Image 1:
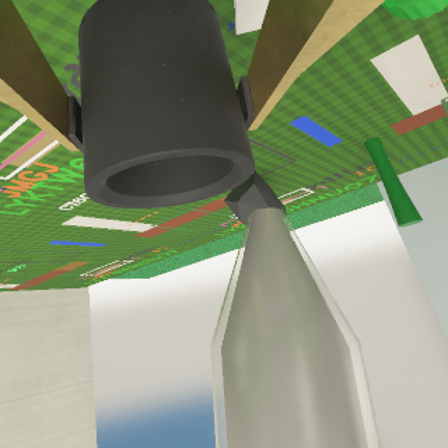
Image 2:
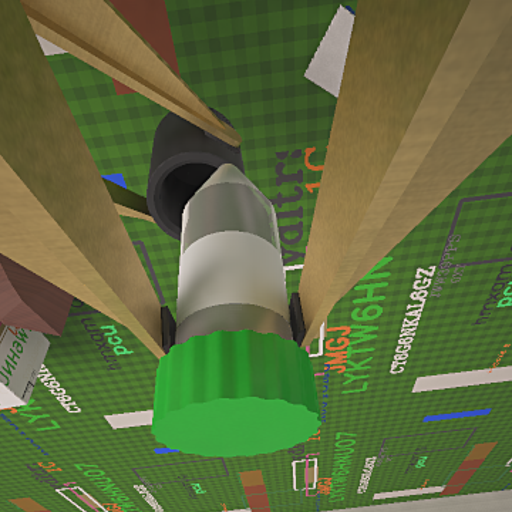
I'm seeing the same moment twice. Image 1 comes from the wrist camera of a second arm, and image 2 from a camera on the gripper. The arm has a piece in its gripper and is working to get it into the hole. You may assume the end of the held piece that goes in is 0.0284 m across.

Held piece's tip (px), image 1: (265, 211)
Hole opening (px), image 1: (172, 184)
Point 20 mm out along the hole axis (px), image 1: (185, 276)
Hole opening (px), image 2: (198, 203)
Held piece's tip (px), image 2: (227, 173)
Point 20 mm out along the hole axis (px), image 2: (199, 234)
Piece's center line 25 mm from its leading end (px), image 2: (229, 222)
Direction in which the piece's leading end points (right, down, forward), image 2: [-0.06, -0.84, 0.54]
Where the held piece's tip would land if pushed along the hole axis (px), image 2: (226, 160)
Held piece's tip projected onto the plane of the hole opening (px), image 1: (255, 172)
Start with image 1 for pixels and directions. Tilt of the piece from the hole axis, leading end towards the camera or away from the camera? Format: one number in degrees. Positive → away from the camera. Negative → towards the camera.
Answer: -1
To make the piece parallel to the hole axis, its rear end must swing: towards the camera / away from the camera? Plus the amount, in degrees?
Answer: 1° towards
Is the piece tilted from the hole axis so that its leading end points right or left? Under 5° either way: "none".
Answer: Right
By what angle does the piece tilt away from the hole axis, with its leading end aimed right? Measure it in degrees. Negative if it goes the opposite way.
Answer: 7
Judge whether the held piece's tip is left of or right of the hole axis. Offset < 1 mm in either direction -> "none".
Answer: Right
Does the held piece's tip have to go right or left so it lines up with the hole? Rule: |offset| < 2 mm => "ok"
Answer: Left
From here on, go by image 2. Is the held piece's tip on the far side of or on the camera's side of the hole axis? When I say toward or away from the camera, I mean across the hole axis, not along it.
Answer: Camera's side
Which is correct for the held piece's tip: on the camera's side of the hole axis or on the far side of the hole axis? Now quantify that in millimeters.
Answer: 16.4 mm to the camera's side
